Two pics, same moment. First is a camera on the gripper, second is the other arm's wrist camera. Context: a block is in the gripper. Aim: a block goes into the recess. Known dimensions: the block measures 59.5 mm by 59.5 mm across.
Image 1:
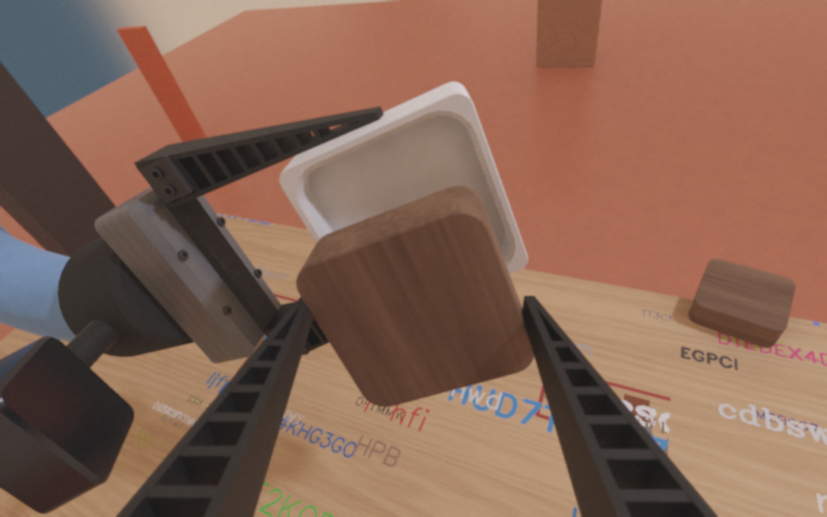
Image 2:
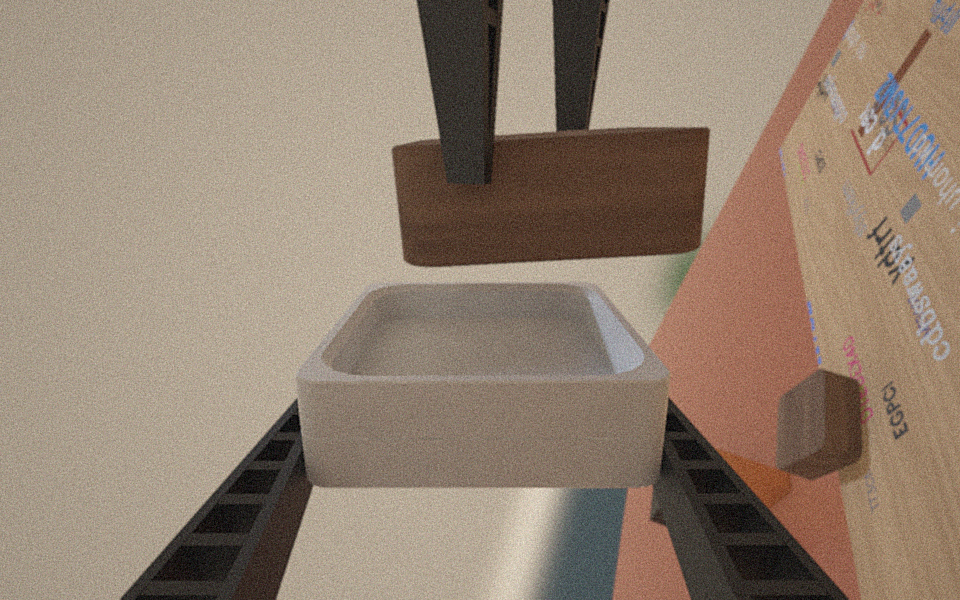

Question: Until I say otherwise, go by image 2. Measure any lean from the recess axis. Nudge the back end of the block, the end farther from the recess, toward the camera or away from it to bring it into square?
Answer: Away from it
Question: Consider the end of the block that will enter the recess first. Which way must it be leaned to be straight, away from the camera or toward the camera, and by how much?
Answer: Toward the camera, 2°
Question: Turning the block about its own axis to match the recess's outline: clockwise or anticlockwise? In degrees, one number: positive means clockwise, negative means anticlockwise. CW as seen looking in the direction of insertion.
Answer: -1
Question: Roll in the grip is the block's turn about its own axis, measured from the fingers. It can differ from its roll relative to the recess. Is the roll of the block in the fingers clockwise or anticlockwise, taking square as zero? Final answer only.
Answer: Anticlockwise
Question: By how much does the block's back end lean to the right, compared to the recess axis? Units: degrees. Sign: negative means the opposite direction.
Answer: -3
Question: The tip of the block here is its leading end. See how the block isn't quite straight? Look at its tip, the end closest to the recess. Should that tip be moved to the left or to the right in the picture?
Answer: Left
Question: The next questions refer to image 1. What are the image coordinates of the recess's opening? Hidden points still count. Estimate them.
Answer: (409, 223)
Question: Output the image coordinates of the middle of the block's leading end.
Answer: (421, 284)
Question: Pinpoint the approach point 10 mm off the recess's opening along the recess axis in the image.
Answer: (408, 235)
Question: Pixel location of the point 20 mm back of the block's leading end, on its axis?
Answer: (418, 318)
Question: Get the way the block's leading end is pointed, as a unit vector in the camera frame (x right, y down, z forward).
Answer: [0.06, -0.46, 0.88]
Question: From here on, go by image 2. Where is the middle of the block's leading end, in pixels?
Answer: (539, 231)
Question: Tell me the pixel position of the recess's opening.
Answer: (482, 318)
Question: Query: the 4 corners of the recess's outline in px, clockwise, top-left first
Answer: (380, 285), (584, 284), (647, 370), (317, 371)
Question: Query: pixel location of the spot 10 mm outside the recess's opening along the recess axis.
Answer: (482, 280)
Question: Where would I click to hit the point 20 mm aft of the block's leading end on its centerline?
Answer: (537, 145)
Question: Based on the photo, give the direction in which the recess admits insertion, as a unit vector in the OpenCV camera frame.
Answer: [0.00, 0.96, 0.29]
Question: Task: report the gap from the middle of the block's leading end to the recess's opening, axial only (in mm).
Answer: 22.6 mm
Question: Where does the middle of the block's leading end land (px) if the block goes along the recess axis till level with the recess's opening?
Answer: (536, 319)
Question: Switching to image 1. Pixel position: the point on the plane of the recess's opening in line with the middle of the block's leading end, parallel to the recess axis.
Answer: (421, 253)
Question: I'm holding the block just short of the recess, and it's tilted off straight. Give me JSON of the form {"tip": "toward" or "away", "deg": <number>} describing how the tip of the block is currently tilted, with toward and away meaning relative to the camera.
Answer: {"tip": "away", "deg": 2}
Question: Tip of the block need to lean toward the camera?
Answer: Yes
